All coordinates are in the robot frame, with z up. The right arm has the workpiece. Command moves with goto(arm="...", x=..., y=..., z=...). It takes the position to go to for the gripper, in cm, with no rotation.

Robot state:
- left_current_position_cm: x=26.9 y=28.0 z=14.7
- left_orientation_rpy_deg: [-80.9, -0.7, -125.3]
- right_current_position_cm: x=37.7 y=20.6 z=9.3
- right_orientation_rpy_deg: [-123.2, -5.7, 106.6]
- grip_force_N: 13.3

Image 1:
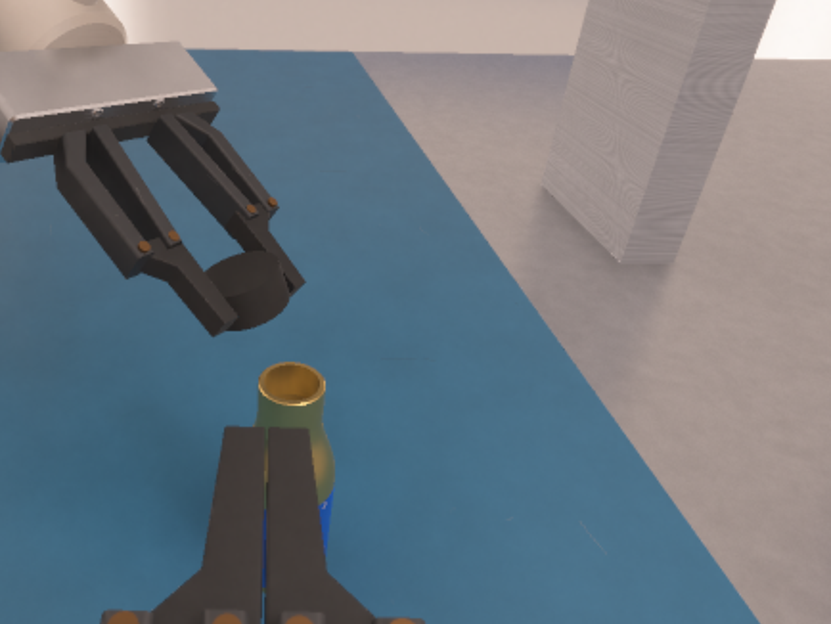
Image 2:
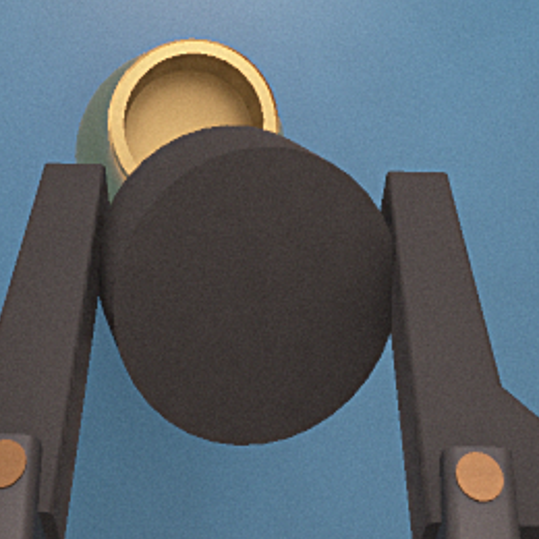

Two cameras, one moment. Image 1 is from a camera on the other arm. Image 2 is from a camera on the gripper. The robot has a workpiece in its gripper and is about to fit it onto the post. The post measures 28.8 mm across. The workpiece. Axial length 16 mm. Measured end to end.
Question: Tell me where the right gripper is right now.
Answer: x=37.7 y=20.6 z=9.3
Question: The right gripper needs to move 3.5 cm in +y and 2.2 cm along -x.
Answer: goto(arm="right", x=35.5, y=24.1, z=9.3)
